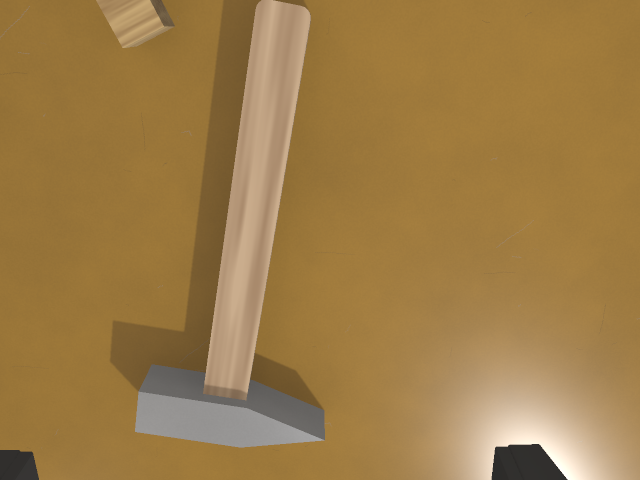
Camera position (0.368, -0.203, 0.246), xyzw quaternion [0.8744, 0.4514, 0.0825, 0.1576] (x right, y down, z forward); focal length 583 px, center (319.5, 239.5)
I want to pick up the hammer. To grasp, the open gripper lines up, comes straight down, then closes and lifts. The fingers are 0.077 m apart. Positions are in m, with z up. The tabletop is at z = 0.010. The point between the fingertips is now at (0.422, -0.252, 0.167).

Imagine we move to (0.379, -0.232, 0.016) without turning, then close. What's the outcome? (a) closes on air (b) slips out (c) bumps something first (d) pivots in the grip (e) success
d
